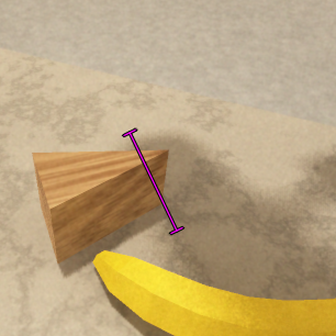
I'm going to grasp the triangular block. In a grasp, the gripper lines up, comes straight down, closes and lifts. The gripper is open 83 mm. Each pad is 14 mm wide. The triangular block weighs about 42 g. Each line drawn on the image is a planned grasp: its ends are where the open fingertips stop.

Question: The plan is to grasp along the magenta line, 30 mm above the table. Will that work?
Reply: Yes.
